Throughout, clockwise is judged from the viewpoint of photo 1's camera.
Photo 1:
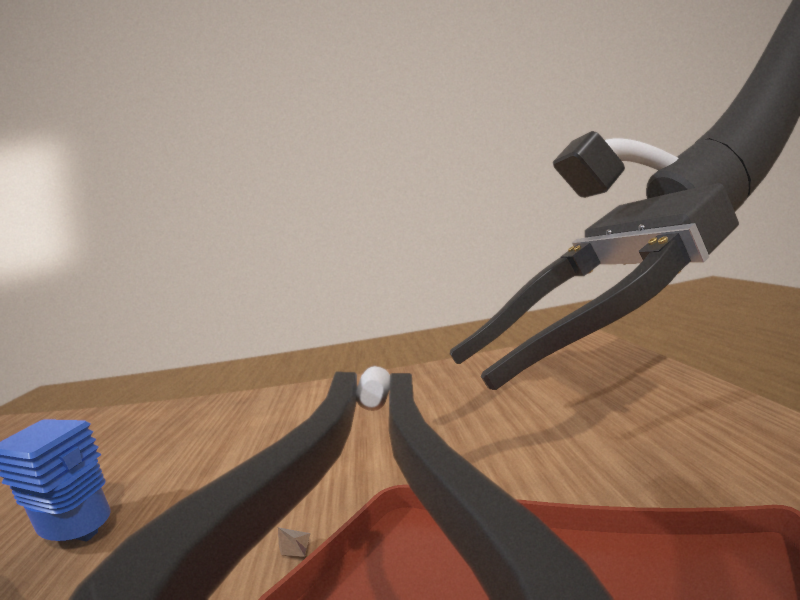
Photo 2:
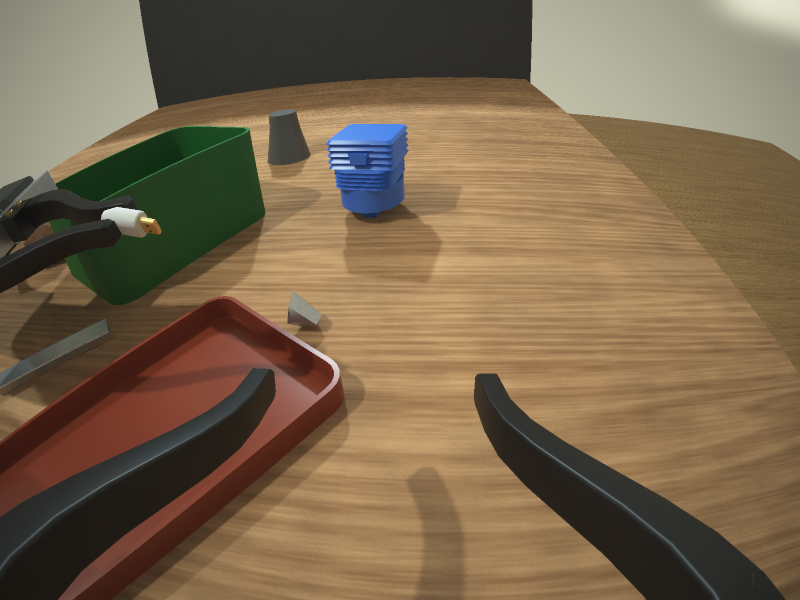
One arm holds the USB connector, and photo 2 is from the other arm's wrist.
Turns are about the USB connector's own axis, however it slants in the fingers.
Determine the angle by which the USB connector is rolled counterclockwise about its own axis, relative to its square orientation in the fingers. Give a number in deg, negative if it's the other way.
-16
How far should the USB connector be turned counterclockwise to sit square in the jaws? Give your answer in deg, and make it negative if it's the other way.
16
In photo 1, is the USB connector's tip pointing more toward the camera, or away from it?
away
